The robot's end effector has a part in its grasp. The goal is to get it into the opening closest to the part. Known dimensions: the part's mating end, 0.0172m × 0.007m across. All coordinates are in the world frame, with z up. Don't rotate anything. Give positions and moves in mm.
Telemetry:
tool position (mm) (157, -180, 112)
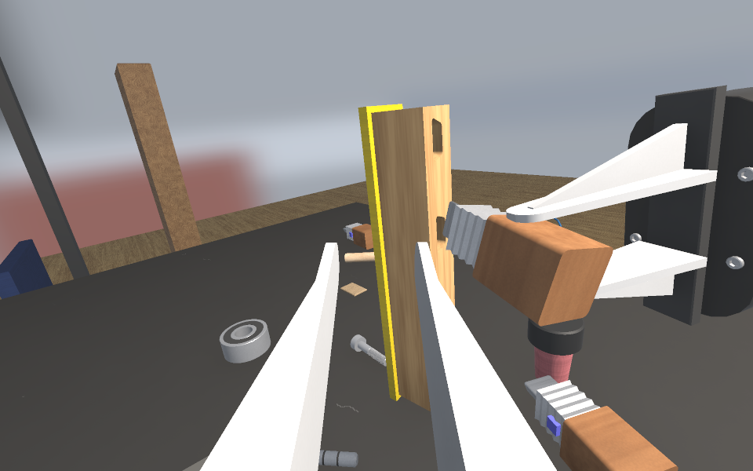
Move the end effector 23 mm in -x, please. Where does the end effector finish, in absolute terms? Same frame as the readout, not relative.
(134, -180, 112)
